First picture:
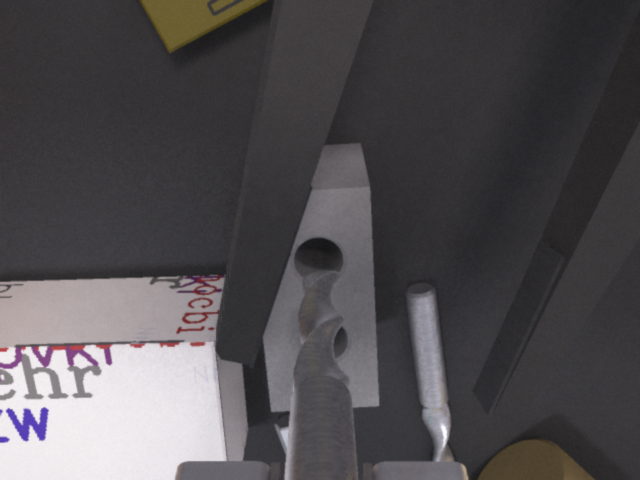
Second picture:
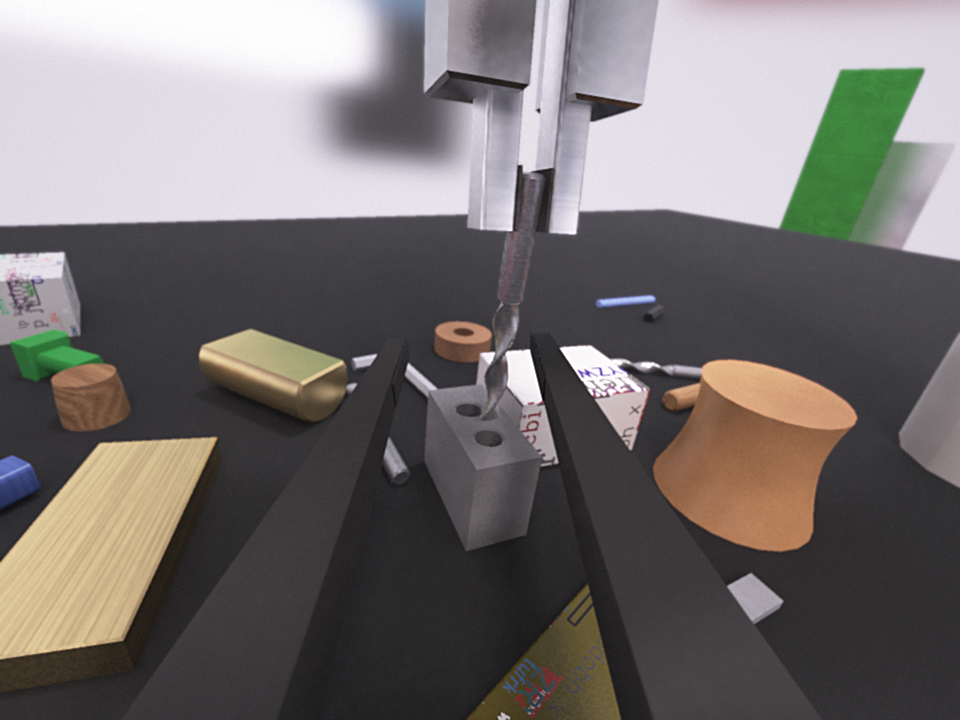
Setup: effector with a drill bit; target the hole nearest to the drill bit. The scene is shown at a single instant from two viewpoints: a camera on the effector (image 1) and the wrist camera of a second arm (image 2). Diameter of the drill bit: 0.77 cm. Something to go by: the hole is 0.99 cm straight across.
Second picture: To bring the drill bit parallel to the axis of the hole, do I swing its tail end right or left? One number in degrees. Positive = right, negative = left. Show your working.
Leading end at (489, 417)
50 mm back along its center line: (513, 274)
If it were straight, that would be at (509, 270)
The difference has a component of 4.9 px right
At about 3.53 px/mm, that's 4.9 / 3.53 = 1.4 mm
Its tail end leans asin(1.4 / 50) = 2° that way, so its leading end points left
Answer: -2

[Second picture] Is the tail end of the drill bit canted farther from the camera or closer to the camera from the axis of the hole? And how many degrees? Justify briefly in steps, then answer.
Leading end at (489, 417)
50 mm back along its center line: (513, 274)
If it were straight, that would be at (509, 270)
The difference has a component of 2.8 px closer to the camera
At about 0.87 px/mm, that's 2.8 / 0.87 = 3.2 mm
Its tail end leans asin(3.2 / 50) = 4° that way, so its leading end points farther from the camera
Answer: Closer, 4 deg

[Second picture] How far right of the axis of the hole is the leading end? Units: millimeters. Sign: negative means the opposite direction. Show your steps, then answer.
Leading end at (489, 417), hole at (488, 436)
Gap along the axis ≈ 8.1 mm
Pushed straight in, it lands at (486, 436)
Its miss has a component of 1.9 px left
Scale that way ≈ 2.91 px/mm
Offset = 1.9 / 2.91 = 0.7 mm
Answer: -0.7

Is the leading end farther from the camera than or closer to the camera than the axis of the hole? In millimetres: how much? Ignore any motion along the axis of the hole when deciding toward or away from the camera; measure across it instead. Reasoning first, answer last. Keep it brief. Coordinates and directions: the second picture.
The second picture: leading end at (489, 417), hole at (488, 436)
The first picture: leading end at (321, 279), hole at (318, 262)
Let g be the gap along the axis, d the offset away from the second picture's camera, and s the offset to the right in the second picture
s ≈ -0.7 mm
In the second picture it looks 6.5 mm out along the axis: 0.82 g + 0.58 d = 6.5
In the first picture it looks 3.3 mm out along the axis: 0.4 g + 0.84 d - 0.37 s = 3.3
Solving: g = 8.1 mm, d = -0.2 mm
Answer: Closer, 0.2 mm
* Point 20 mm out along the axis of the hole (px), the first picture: (317, 309)
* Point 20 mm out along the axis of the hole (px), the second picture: (495, 385)
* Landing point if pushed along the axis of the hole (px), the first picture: (322, 262)

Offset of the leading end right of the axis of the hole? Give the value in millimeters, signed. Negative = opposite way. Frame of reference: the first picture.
0.7

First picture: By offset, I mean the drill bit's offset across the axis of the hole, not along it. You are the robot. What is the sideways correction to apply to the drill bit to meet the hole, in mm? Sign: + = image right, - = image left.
-0.7 mm
